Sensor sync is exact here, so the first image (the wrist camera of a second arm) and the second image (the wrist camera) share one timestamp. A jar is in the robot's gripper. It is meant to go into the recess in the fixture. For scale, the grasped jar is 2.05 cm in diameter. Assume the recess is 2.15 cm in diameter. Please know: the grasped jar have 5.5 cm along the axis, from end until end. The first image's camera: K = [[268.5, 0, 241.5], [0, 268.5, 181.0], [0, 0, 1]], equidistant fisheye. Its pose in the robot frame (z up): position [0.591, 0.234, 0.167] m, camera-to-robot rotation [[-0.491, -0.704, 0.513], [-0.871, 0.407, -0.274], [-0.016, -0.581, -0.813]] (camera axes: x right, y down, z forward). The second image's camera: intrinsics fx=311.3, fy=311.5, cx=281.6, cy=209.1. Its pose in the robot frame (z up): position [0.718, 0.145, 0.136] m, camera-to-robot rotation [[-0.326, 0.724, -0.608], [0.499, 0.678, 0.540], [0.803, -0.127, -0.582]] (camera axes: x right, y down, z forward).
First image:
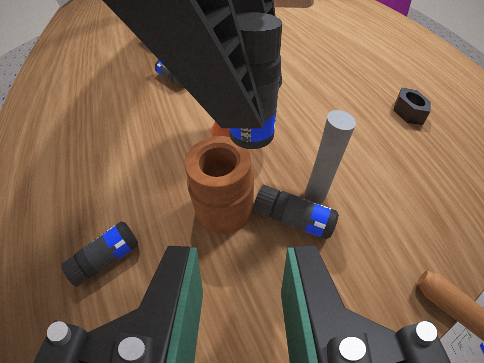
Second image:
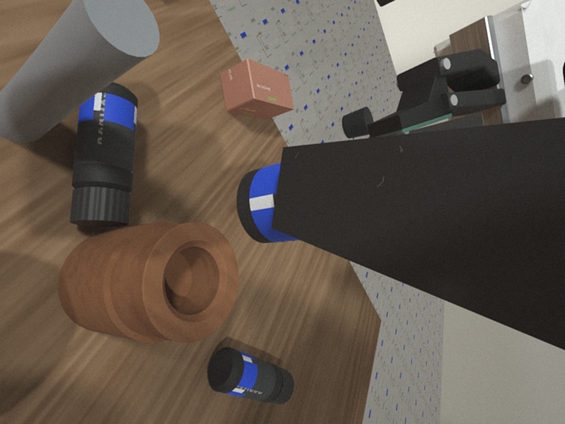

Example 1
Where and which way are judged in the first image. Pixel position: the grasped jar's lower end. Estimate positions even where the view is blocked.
(251, 135)
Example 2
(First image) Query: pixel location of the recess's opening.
(217, 159)
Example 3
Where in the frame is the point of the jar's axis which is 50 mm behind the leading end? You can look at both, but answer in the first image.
(252, 34)
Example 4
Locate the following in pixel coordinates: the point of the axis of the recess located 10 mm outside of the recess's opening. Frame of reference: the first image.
(215, 146)
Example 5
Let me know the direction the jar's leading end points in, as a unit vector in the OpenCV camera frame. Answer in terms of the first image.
[0.02, 0.58, 0.81]
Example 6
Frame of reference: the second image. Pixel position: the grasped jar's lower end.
(257, 207)
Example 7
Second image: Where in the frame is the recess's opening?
(198, 280)
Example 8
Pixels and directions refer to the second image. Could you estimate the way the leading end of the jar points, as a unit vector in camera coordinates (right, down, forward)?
[-0.80, 0.13, 0.58]
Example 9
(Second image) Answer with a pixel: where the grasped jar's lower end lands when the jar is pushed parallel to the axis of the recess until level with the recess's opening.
(198, 217)
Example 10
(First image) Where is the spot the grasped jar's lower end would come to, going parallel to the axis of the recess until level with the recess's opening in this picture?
(251, 170)
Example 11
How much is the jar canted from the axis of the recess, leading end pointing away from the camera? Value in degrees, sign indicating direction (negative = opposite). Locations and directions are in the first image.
0
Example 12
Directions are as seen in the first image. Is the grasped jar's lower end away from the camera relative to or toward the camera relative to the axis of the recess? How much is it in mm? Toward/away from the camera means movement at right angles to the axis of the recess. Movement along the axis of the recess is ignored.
toward, 9.2 mm
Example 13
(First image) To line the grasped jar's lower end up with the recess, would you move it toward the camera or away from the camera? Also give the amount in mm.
away, 9.2 mm
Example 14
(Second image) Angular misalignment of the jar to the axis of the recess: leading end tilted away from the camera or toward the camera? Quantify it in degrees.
0 deg
